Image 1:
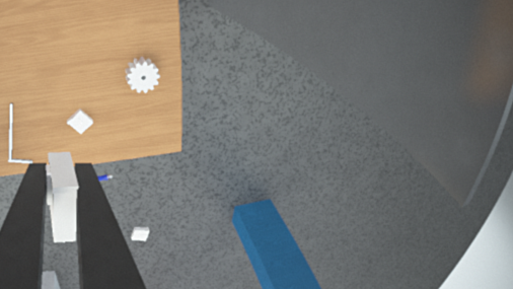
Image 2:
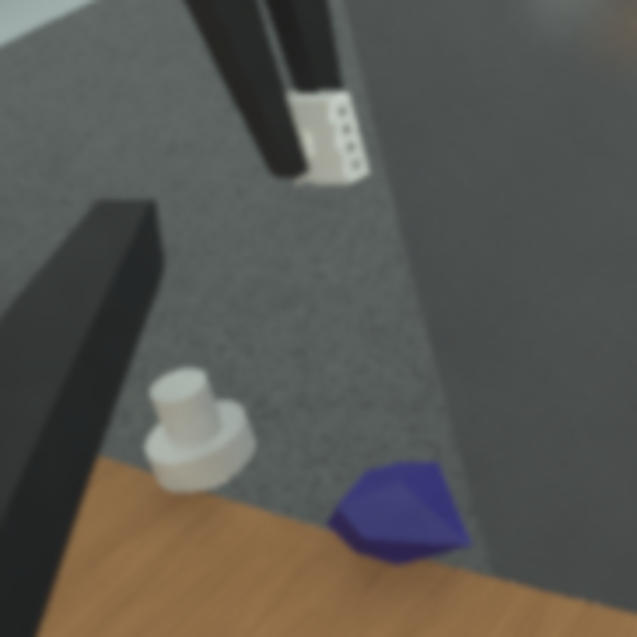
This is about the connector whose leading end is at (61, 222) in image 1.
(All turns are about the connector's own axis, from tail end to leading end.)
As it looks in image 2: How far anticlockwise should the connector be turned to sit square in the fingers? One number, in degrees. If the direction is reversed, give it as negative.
5

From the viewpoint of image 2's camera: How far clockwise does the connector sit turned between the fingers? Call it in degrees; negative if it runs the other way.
5

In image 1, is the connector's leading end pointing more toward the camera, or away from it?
away
